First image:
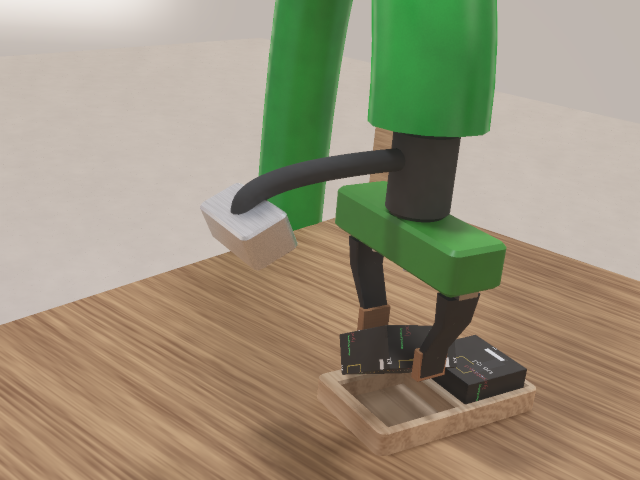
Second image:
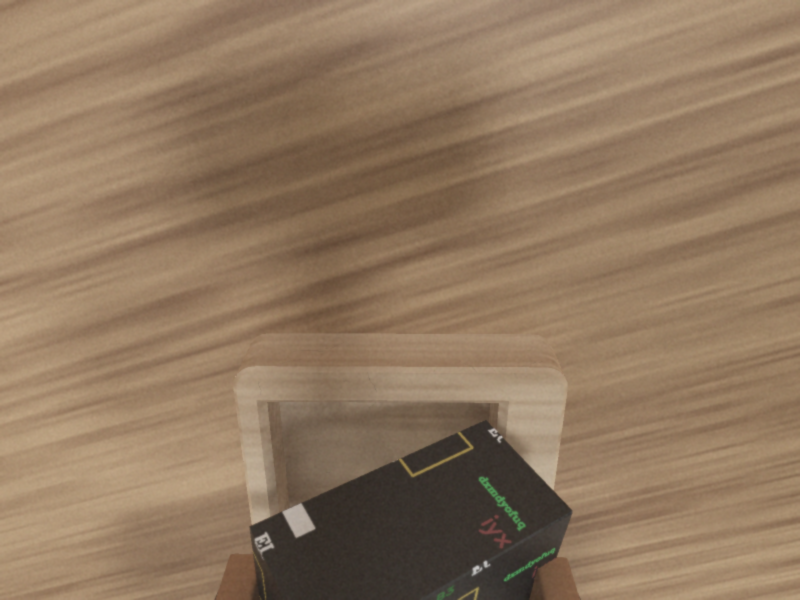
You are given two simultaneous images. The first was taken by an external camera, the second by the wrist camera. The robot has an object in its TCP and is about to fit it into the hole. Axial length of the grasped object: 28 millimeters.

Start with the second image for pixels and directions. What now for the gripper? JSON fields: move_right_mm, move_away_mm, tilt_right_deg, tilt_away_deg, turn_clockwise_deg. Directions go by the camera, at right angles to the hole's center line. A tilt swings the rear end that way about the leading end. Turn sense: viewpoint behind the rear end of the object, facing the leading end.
{"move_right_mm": 1.8, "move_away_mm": 3.4, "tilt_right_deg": -33, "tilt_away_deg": -10, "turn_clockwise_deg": 0}
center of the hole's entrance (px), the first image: (397, 393)
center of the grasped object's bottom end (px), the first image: (398, 371)
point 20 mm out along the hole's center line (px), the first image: (401, 368)
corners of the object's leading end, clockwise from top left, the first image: (341, 374), (389, 368), (456, 367), (406, 373)
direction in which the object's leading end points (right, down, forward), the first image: [0.05, 0.98, -0.20]
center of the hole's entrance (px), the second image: (383, 497)
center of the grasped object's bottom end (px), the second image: (374, 546)
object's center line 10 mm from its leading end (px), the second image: (396, 581)
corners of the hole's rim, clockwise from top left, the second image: (265, 406), (500, 407), (485, 575), (283, 574)
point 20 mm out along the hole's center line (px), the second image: (381, 558)
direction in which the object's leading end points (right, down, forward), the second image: [-0.53, -0.52, 0.68]
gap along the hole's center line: 19.5 mm
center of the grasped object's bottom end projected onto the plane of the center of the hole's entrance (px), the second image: (377, 486)
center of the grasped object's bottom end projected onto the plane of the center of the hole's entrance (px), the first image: (395, 395)
